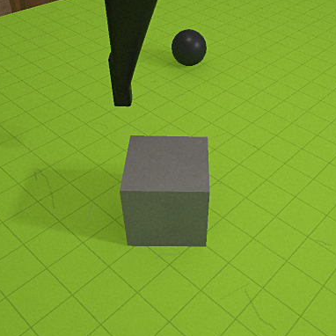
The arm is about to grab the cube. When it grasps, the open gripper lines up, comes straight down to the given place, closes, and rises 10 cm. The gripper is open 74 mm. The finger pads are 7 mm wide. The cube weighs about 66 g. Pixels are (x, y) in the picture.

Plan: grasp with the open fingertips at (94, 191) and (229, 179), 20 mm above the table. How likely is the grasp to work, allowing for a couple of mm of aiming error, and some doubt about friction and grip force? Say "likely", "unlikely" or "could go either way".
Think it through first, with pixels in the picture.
Way in: clear.
The fingers overlap it by 22 mm from their tips.
Width at the pads: 42 mm
Once gripped, the pads press on it about 5° from head-on.
Weight: about 66 g
Center of mass: (168, 190), 6 mm horizontally from the middle of where it's gripped
The pads can hold that.
Answer: likely
